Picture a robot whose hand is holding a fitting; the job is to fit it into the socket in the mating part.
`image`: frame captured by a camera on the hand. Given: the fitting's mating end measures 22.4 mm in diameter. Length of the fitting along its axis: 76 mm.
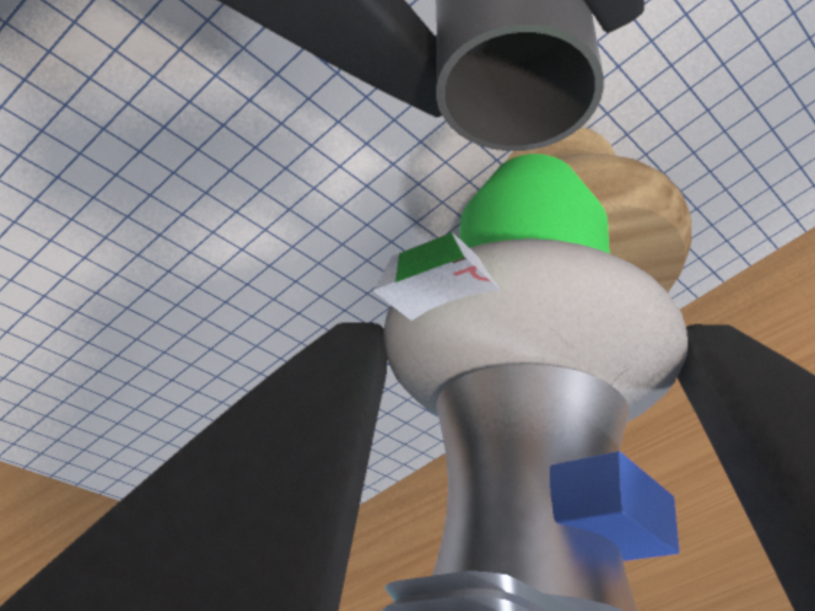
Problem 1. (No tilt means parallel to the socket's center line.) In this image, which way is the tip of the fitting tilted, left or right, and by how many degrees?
Right, 5 degrees
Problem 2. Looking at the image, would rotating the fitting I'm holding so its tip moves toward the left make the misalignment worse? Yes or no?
No
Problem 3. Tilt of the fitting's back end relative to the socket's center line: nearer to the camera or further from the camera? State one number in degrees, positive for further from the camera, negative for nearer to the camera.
-1
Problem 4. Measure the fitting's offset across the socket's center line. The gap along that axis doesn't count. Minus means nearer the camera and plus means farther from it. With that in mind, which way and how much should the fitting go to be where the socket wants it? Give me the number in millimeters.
-11.3 mm
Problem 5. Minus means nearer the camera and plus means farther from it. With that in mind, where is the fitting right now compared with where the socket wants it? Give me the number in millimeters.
+11.3 mm
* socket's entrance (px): (519, 92)
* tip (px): (534, 183)
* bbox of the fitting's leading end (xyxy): [492, 153, 576, 210]
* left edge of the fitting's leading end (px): (492, 185)
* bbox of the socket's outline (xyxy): [445, 31, 595, 145]
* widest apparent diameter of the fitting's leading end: 84 px
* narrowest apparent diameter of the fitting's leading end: 56 px
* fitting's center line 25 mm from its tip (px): (532, 315)
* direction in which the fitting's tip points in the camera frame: [0.07, -0.80, 0.59]
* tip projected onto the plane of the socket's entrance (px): (530, 143)
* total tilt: 5°
